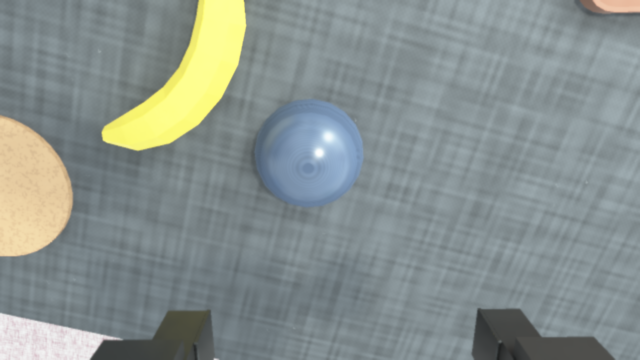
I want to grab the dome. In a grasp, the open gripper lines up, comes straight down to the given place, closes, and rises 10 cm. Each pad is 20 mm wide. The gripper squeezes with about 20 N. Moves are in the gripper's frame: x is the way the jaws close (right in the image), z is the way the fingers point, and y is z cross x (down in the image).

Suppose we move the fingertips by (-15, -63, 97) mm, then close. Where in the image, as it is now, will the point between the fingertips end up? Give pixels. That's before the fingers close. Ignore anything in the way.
(306, 118)

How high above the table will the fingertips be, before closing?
26 mm

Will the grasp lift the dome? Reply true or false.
false
